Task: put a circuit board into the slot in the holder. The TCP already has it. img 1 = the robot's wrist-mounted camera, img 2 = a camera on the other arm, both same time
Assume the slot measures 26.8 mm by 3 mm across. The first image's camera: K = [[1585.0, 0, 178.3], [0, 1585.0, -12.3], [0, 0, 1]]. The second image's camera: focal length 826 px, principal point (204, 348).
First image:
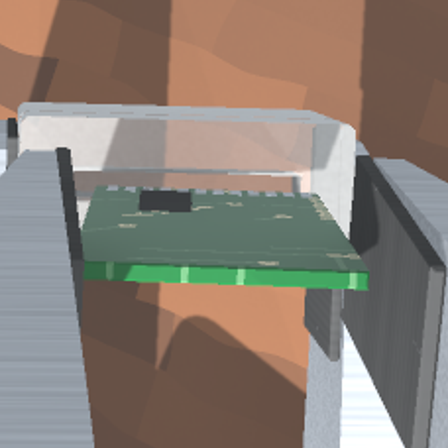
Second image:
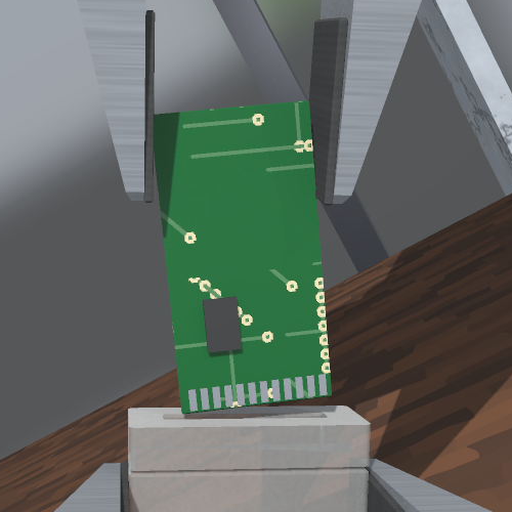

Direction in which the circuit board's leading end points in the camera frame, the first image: [-0.01, -0.01, 1.00]
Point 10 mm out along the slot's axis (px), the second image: (246, 357)
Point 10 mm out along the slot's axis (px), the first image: (199, 198)
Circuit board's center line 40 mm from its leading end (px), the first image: (216, 257)
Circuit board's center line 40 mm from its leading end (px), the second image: (234, 162)
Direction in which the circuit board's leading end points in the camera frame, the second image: [0.10, 0.98, 0.16]
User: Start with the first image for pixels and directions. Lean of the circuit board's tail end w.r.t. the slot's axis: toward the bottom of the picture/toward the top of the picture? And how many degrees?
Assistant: Down, 0.5 deg
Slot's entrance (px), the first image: (188, 186)
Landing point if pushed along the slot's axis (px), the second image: (256, 416)
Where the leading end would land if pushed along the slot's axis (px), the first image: (203, 193)
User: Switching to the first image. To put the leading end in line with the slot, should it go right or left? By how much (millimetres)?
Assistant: Left, 2 mm
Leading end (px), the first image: (206, 196)
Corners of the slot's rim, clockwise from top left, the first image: (73, 171), (302, 176), (301, 202), (72, 197)
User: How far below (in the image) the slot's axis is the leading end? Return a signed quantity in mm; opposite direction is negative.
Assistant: 1
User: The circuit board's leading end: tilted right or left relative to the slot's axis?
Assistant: Right
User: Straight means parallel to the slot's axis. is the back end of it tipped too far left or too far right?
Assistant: left
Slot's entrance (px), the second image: (245, 415)
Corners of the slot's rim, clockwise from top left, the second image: (165, 415), (320, 413), (325, 416), (166, 418)
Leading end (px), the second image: (256, 404)
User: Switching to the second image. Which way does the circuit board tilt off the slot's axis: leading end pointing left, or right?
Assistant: Right
